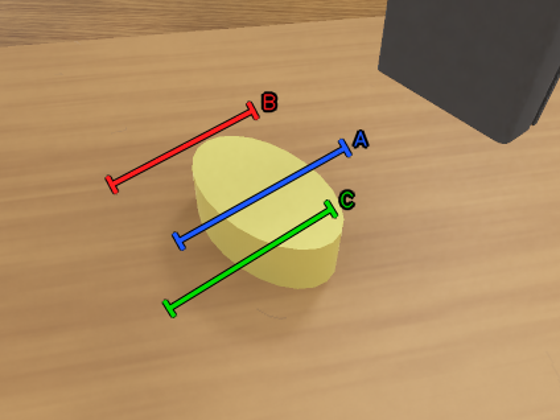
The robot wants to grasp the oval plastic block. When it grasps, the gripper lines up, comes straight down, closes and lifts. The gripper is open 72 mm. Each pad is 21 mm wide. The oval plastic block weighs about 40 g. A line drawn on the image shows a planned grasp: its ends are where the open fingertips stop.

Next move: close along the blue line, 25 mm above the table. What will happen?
The fingers miss it, and close on air.
